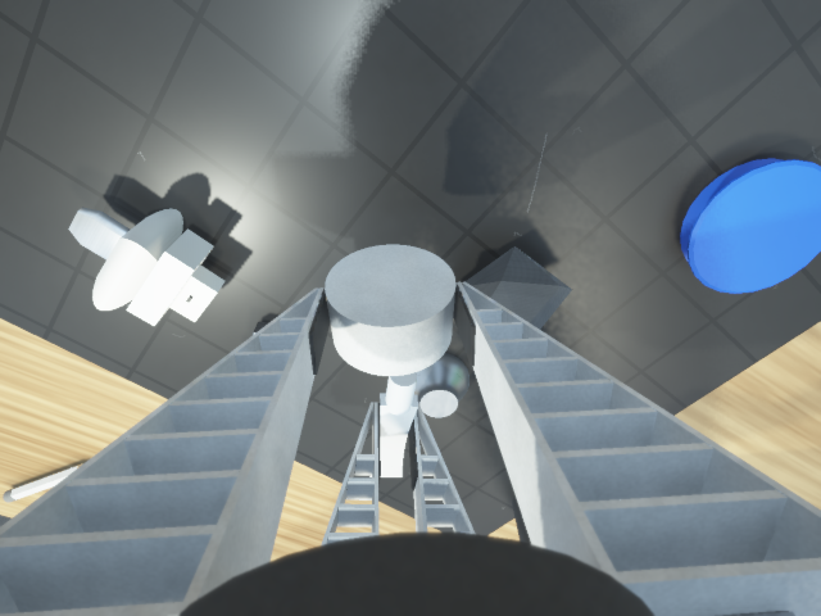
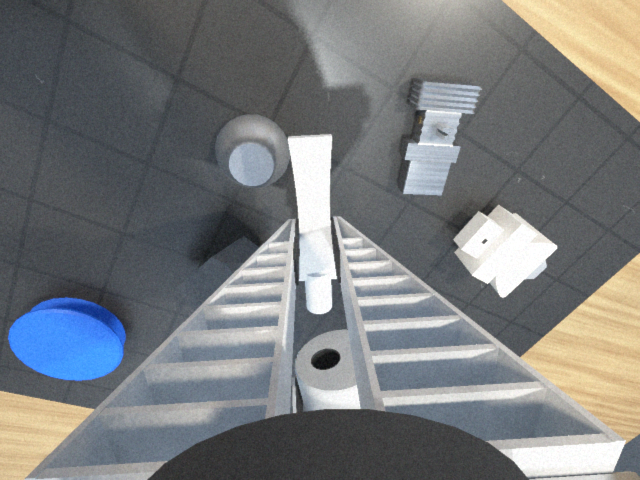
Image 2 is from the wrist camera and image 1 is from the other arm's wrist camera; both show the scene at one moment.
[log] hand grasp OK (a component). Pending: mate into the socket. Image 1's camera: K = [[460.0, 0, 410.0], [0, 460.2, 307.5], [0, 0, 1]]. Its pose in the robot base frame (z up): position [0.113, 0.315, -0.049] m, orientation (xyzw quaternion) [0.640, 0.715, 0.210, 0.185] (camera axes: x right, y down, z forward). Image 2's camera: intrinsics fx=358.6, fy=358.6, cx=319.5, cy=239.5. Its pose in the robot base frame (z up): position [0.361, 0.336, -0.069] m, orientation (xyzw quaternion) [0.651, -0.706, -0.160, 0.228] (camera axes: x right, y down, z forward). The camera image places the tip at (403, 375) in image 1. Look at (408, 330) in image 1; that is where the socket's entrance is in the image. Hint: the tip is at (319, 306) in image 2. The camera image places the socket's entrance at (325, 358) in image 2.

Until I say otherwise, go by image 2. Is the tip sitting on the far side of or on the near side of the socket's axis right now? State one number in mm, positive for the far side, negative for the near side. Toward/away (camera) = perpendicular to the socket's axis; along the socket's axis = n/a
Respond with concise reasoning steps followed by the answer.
Image 2: tip at (319, 306), socket at (325, 358)
Image 1: tip at (403, 375), socket at (408, 330)
Let g be the gap along the axis, d the offset away from image 2's camera, and s the offset to the right in image 2
s ≈ 2.6 mm
In image 2 it looks 23.8 mm out along the axis: 0.76 g + 0.66 d - 0.01 s = 23.8
In image 1 it looks 19.2 mm out along the axis: 0.71 g - 0.7 d - 0.04 s = 19.2
Solving: g = 29.4 mm, d = 2.2 mm
Final answer: 2.2

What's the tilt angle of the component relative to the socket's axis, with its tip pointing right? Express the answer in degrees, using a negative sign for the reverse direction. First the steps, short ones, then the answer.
Tip at (319, 306)
50 mm back along its center line: (313, 208)
If it were straight, that would be at (298, 209)
The difference has a component of 15.6 px right
At about 2.34 px/mm, that's 15.6 / 2.34 = 6.7 mm
Its back end leans asin(6.7 / 50) = 8° that way, so its tip points left
Final answer: -8

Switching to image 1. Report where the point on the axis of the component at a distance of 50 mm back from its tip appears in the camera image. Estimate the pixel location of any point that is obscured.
(391, 441)

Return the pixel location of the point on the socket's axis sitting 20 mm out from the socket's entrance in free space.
(409, 365)

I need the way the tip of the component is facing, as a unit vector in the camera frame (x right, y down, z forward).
[0.13, -0.75, -0.65]

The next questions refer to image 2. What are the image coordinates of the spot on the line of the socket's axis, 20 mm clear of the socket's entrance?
(318, 326)

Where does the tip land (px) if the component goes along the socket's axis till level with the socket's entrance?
(329, 354)

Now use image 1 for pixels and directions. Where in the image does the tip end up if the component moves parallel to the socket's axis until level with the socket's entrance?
(402, 326)

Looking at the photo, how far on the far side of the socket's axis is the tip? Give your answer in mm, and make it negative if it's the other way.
2.5
